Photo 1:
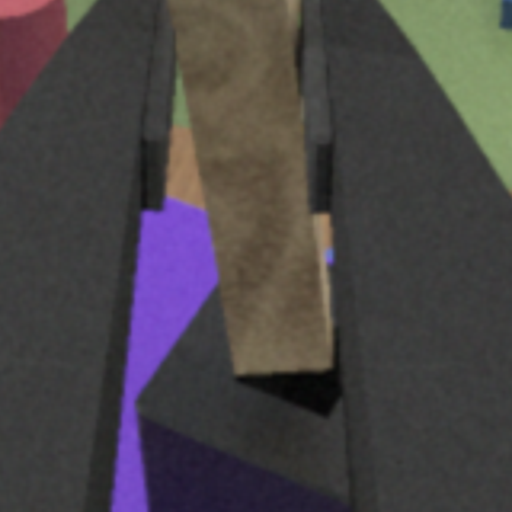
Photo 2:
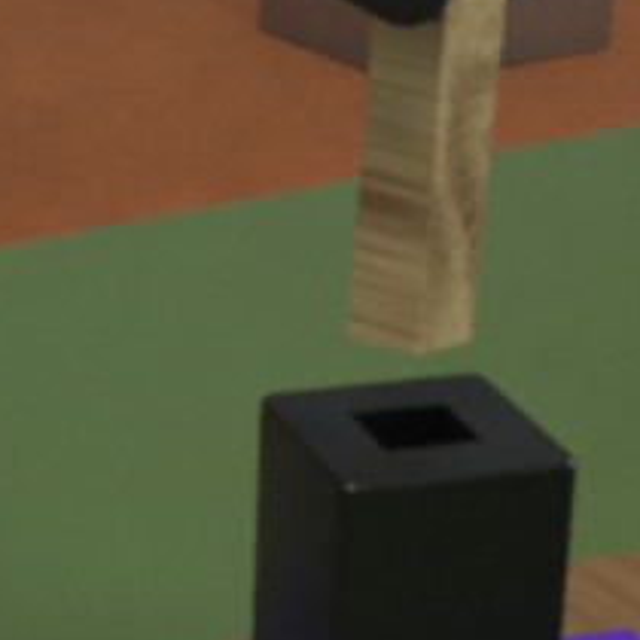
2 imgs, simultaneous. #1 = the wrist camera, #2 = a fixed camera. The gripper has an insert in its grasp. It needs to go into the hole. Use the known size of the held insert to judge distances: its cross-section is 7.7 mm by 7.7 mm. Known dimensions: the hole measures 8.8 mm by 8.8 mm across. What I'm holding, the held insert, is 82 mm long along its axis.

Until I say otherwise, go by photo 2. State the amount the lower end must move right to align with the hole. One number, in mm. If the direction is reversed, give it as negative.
1.0

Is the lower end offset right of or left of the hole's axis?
Left

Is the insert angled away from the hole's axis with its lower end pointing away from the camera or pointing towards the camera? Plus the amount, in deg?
Towards, 4 degrees

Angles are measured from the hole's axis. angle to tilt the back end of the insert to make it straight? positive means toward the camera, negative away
+4°

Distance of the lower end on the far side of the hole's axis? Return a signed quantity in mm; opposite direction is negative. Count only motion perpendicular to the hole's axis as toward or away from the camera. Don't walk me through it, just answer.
3.0

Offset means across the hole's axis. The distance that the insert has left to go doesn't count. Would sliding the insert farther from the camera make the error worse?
Yes

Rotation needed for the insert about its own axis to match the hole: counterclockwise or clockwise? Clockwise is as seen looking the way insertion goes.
Clockwise
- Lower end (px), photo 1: (283, 332)
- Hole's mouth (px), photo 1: (304, 360)
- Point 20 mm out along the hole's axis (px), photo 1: (301, 200)
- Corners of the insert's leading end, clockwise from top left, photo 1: (236, 297), (329, 292), (331, 368), (235, 374)
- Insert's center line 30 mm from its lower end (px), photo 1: (244, 69)
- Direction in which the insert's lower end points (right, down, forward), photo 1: [0.09, 0.70, 0.71]
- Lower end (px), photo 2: (408, 337)
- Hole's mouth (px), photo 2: (415, 426)
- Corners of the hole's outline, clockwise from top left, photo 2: (349, 412), (442, 403), (482, 440), (386, 450)
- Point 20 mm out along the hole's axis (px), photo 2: (428, 206)
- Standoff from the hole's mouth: 7.1 mm
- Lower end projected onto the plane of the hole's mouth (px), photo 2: (404, 412)
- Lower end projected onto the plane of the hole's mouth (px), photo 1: (284, 386)
